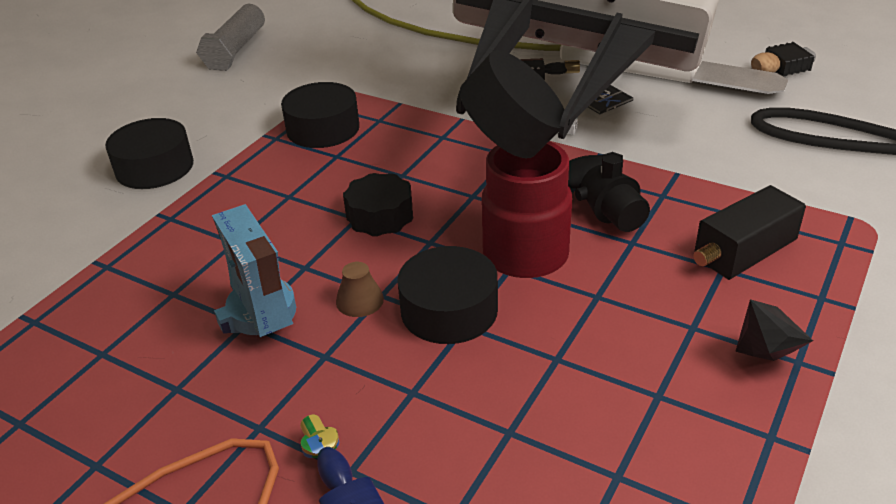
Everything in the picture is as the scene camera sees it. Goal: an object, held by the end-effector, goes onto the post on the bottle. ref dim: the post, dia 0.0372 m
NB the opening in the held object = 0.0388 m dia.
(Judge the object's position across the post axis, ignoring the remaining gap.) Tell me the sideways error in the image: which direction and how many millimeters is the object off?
Left, 13 mm
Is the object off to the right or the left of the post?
It's off to the left.
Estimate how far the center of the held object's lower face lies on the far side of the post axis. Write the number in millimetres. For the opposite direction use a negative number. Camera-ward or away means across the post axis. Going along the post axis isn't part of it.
-2
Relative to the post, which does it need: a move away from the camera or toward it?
away
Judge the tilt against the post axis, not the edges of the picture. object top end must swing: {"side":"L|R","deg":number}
{"side":"L","deg":41}
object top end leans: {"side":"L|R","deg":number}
{"side":"R","deg":41}
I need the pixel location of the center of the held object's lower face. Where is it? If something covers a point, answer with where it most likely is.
(498, 119)
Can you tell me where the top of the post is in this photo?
(527, 158)
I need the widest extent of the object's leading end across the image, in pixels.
101 px
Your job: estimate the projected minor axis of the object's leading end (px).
38 px
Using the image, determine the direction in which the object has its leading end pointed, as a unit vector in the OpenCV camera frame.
[-0.62, 0.59, 0.51]
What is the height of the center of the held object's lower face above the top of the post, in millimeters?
21 mm
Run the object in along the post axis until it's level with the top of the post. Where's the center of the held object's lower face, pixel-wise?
(498, 160)
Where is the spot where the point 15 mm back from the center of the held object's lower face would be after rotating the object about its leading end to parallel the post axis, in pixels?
(498, 88)
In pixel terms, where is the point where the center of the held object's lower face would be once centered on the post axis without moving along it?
(528, 117)
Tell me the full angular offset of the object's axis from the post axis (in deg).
41 degrees
